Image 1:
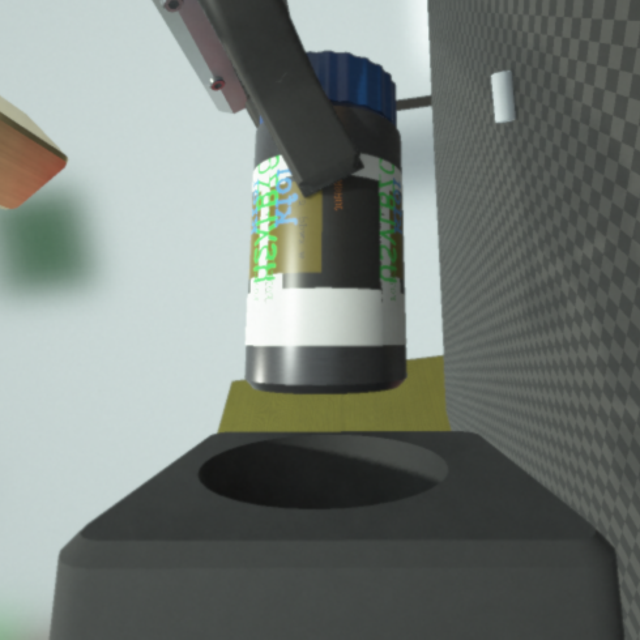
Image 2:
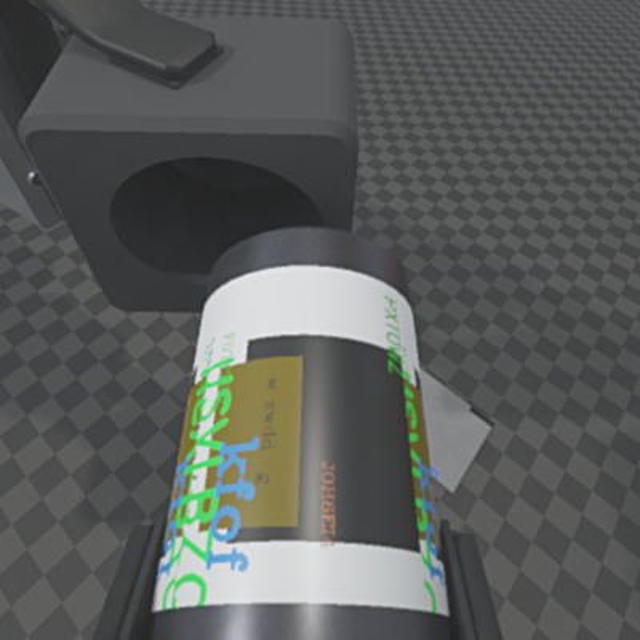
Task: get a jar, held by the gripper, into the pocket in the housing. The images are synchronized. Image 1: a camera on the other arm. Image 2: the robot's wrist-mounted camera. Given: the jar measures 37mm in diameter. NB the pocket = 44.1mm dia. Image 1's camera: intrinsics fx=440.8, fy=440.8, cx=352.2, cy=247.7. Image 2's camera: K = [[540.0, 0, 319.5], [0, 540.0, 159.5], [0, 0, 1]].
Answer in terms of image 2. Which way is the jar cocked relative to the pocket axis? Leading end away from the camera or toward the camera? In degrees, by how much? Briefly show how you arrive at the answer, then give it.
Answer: Leading end at (309, 278)
30 mm back along its center line: (304, 450)
If it were straight, that would be at (303, 450)
The difference has a component of 0.1 px toward the camera
At about 2.16 px/mm, that's 0.1 / 2.16 = 0.0 mm
Its tail end leans asin(0.0 / 30) = 0° that way
So: 0°
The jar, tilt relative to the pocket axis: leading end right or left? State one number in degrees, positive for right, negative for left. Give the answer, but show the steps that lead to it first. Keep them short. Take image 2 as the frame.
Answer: Leading end at (309, 278)
30 mm back along its center line: (304, 450)
If it were straight, that would be at (303, 450)
The difference has a component of 1.8 px right
At about 6.54 px/mm, that's 1.8 / 6.54 = 0.3 mm
Its tail end leans asin(0.3 / 30) = 1° that way, so its leading end points left
So: -1
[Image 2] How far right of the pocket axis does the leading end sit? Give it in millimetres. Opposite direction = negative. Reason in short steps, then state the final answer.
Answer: Leading end at (309, 278), pocket at (219, 231)
Gap along the axis ≈ 11.3 mm
Pushed straight in, it lands at (311, 230)
Its miss has a component of 91.1 px right
Scale that way ≈ 4.87 px/mm
Offset = 91.1 / 4.87 = 18.7 mm
So: +18.7
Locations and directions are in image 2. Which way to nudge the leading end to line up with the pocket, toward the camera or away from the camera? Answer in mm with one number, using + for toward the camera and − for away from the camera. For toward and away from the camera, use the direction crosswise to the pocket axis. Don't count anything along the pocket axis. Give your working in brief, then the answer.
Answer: Image 2: leading end at (309, 278), pocket at (219, 231)
Image 1: leading end at (326, 385), pocket at (325, 462)
Let g be the gap along the axis, d the offset away from image 2's camera, and s the offset to the right in image 2
s ≈ 18.7 mm
In image 2 it looks 6.1 mm out along the axis: 0.81 g + 0.58 d - 0.06 s = 6.1
In image 1 it looks 0.2 mm across the axis (right is positive): 0.98 d + 0.19 s = 0.2
Solving: g = 11.4 mm, d = -3.4 mm
So: -3.4
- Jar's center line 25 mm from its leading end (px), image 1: (327, 277)
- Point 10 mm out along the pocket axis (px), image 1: (325, 404)
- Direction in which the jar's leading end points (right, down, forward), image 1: [0.00, 0.98, -0.20]
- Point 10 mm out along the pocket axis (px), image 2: (211, 273)
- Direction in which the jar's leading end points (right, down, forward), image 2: [0.01, -0.72, 0.70]
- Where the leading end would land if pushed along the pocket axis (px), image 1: (326, 437)
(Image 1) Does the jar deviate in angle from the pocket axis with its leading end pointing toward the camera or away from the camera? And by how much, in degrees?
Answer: 1° toward
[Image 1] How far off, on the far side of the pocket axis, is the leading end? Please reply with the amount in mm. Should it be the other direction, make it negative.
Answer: +19.0
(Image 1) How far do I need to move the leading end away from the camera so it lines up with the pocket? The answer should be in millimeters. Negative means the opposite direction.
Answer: -19.0
